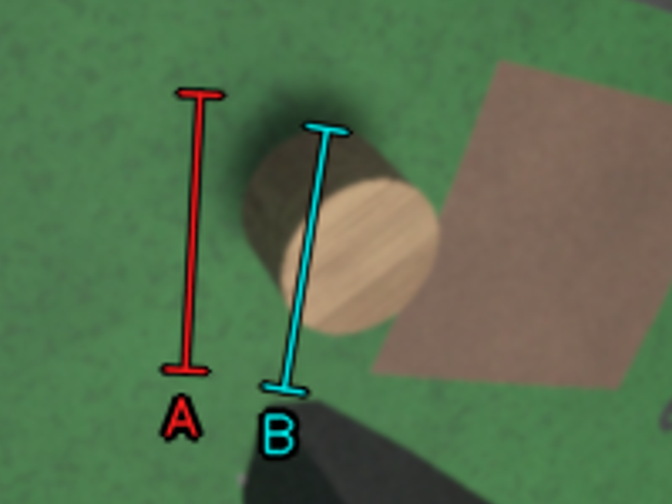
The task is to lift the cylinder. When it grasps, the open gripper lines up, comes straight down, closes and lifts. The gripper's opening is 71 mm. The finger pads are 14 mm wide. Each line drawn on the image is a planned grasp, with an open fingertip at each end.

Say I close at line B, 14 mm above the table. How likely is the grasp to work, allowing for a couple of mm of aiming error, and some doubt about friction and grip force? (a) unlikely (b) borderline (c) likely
c
